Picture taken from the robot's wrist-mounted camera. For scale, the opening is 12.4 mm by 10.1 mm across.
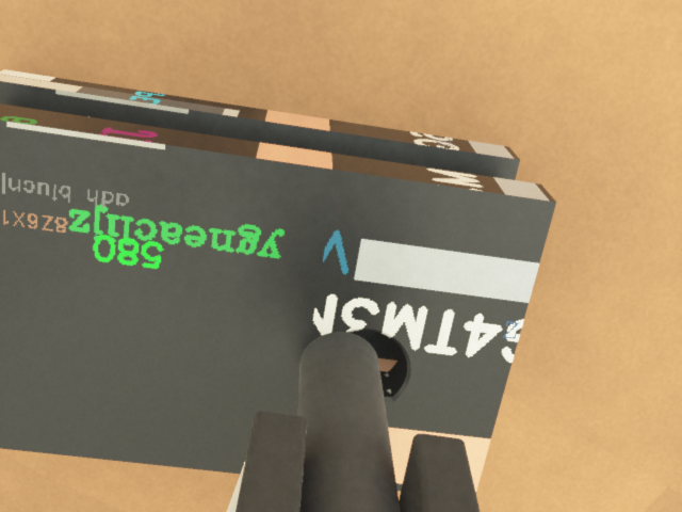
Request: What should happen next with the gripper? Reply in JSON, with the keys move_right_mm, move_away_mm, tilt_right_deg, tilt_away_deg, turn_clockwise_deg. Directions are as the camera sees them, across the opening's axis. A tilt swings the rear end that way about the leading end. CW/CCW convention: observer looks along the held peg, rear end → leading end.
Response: {"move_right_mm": 3.2, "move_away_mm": 1.1, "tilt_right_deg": 0, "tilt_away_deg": 0, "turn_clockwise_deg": 0}

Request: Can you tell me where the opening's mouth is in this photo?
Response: (362, 371)

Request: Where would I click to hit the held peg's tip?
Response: (339, 366)

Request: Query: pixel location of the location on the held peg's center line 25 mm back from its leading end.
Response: (345, 486)

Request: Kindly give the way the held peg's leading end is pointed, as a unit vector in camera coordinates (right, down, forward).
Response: [-0.04, -0.39, 0.92]

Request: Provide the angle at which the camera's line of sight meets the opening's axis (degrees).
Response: 31.2 deg

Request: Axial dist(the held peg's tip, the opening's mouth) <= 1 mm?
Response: yes

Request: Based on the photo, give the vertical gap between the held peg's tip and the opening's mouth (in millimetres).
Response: 0.1 mm

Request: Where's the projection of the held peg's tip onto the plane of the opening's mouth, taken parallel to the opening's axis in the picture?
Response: (339, 366)

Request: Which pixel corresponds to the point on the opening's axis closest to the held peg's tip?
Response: (362, 372)
